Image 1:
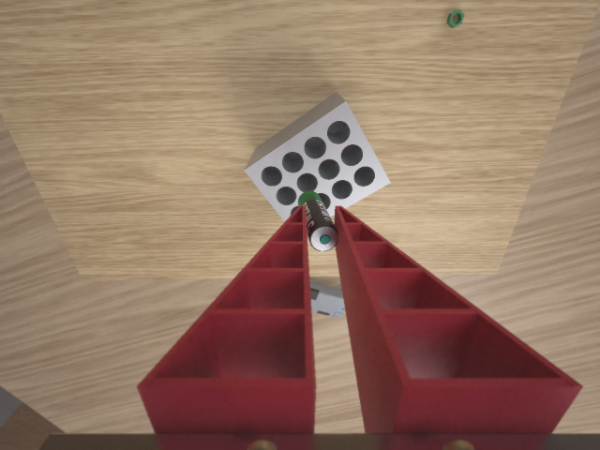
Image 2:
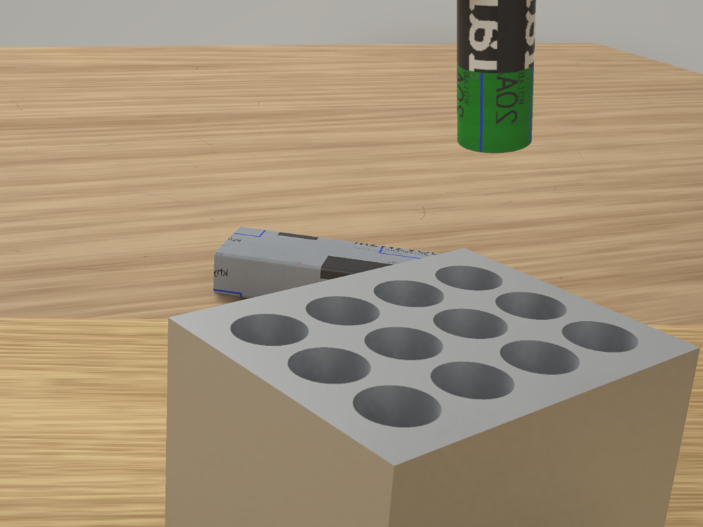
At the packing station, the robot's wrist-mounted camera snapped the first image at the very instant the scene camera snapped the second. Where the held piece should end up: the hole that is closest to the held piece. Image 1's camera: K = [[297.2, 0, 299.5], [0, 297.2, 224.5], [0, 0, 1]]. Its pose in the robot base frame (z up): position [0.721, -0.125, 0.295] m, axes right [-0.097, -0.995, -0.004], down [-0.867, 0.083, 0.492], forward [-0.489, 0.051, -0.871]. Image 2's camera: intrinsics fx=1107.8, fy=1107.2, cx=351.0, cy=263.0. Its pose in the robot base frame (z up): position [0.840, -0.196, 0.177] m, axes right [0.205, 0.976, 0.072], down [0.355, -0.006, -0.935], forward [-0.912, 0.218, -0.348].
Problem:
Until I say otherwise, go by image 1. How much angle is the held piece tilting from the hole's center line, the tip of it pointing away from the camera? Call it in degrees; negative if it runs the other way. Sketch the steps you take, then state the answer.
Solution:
If it were straight, the held piece would be seen about 25° from end-on
It's seen about 22° from end-on
Its tail end leans 25 - 22 = 3° towards the camera, so its tip points away from the camera
Final answer: 3

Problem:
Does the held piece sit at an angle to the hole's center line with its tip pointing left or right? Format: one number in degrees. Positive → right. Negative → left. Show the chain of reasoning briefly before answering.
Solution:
Tip at (309, 201)
50 mm back along its center line: (324, 238)
If it were straight, that would be at (311, 245)
The difference has a component of 13.3 px right
At about 2.11 px/mm, that's 13.3 / 2.11 = 6.3 mm
Its tail end leans asin(6.3 / 50) = 7° that way, so its tip points left
Final answer: -7

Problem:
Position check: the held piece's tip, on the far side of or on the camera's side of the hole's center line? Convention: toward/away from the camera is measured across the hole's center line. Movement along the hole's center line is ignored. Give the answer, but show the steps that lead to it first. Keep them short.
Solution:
Image 1: tip at (309, 201), hole at (307, 183)
Image 2: tip at (494, 142), hole at (470, 323)
Let g be the gap along the axis, d the offset away from image 1's camera, and s the offset to the right in image 1
s ≈ 0.7 mm
In image 1 it looks 11.3 mm out along the axis: 0.37 g + 0.93 d = 11.3
In image 2 it looks 35.2 mm out along the axis: 0.92 g + 0.37 d - 0.12 s = 35.2
Solving: g = 39.8 mm, d = -3.7 mm
Final answer: camera's side
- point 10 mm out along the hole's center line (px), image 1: (307, 188)
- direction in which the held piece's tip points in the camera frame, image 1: [-0.12, -0.42, 0.90]
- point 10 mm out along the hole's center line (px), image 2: (475, 278)
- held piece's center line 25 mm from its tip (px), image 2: (496, 12)
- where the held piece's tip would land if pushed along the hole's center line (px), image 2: (471, 330)
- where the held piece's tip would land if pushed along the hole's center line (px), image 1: (307, 178)

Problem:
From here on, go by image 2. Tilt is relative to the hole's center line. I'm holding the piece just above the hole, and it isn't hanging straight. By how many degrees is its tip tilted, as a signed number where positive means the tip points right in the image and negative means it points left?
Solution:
6°

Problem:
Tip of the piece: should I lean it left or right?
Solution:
Left.

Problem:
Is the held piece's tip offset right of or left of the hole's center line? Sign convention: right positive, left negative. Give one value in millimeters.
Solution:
0.4
